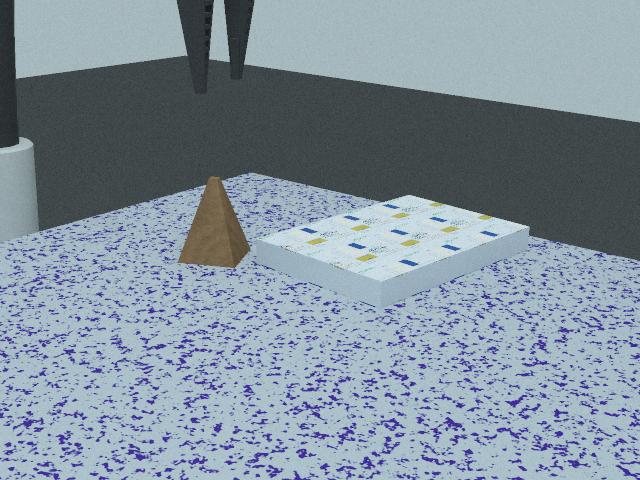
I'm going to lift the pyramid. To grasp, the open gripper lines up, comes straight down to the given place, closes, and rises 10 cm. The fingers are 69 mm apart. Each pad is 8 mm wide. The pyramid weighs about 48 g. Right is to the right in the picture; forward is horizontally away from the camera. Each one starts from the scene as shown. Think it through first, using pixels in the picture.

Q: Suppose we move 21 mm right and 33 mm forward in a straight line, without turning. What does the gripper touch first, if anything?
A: Path of the gripper's tip: [219, 85] to [247, 79]
Height above the table: 163 mm to 163 mm
Nothing is in the way.
Answer: Nothing

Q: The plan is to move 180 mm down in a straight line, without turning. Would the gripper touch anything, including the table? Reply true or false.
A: Path of the gripper's tip: [219, 85] to [220, 289]
Height above the table: 163 mm to -17 mm
After 132 mm, a finger hits the pyramid at [231, 226].
Answer: true

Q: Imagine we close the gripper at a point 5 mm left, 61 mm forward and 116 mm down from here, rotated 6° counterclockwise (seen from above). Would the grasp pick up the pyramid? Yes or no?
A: Open fingertips: [209, 210] and [231, 190]
Their height above the table: 48 mm
Way in: clear.
The fingers overlap it by 26 mm from their tips.
Width at the pads: 23 mm
Once gripped, the pads press on it about 15° from head-on.
Weight: about 48 g
Center of mass: [214, 233], 0 mm horizontally from the middle of where it's gripped
The pads can hold that.
Answer: Yes

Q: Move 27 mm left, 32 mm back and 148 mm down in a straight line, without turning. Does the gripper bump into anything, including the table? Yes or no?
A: Path of the gripper's tip: [219, 85] to [184, 267]
Height above the table: 163 mm to 15 mm
Nothing is in the way.
Answer: No

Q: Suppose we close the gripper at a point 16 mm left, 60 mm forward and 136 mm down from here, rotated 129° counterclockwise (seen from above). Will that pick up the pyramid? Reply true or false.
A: Open fingertips: [172, 224] and [244, 217]
Their height above the table: 27 mm
Way in: clear.
The fingers overlap it by 20 mm from their tips.
They meet a corner or a slope.
That's too steep for friction to hold.
Answer: false

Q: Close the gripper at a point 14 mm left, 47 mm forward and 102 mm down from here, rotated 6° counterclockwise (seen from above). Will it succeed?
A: Open fingertips: [198, 200] and [220, 180]
Their height above the table: 61 mm
Way in: clear.
The fingers overlap it by 13 mm from their tips.
Width at the pads: 15 mm
Once gripped, the pads press on it about 15° from head-on.
Weight: about 48 g
Center of mass: [214, 233], 5 mm horizontally from the middle of where it's gripped
The pads can hold that.
Answer: Yes
